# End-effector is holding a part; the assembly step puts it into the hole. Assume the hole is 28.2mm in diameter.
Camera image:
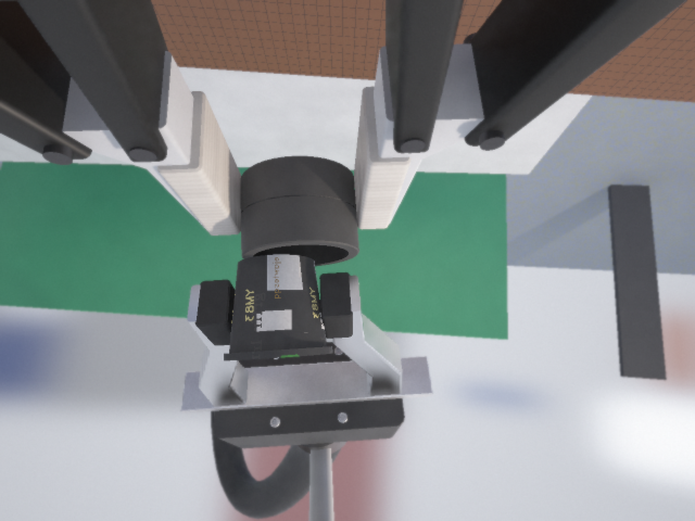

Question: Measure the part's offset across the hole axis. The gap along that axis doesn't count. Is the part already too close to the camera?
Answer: No

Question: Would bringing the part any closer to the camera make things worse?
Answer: No

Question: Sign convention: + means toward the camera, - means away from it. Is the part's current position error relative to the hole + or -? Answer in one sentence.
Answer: The error is -.

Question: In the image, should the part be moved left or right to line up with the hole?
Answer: Right

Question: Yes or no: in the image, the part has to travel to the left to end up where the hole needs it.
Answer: No

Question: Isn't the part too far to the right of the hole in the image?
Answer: No
